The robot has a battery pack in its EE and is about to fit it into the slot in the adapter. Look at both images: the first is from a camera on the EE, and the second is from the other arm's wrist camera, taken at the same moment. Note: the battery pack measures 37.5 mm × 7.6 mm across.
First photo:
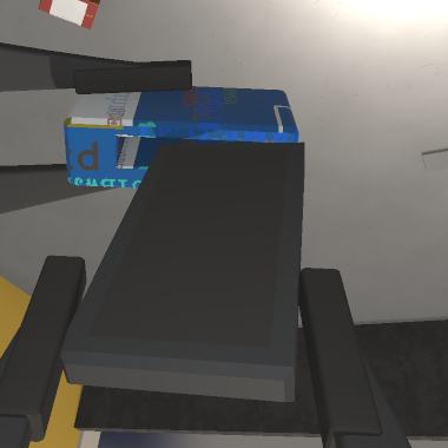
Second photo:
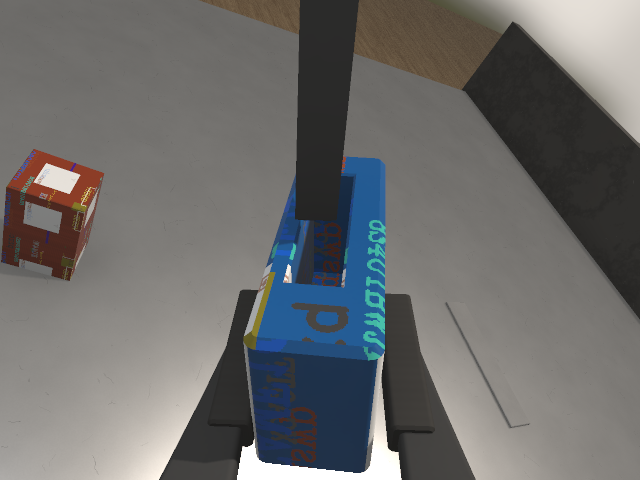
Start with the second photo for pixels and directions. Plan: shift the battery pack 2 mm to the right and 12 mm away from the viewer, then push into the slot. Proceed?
No. That move goes the wrong way. Swing the battery pack's back end 2 degrees to the left and 9 degrees away from the viewer, pivoting on its tip. Turn it 8 degrees clockwise, as seen from its back end. Move the battery pack 2 mm to the right and 12 mm toward the viewer. Then slide it straight in.

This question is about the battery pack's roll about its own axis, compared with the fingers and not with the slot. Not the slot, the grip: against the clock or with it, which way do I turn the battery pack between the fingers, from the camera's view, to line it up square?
with
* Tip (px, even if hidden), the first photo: (232, 153)
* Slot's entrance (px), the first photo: (187, 154)
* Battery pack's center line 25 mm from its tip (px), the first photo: (218, 205)
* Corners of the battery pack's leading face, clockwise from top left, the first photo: (167, 145), (299, 144), (299, 161), (169, 161)
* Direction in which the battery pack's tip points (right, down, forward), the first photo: [0.19, -0.52, 0.83]
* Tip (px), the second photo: (314, 165)
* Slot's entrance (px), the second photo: (325, 219)
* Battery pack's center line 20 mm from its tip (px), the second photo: (319, 75)
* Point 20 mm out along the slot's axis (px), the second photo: (327, 122)
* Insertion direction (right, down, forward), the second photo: [-0.01, 0.82, 0.58]
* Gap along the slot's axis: 6 mm
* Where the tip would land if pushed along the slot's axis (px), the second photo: (314, 188)
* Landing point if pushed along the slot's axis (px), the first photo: (231, 144)
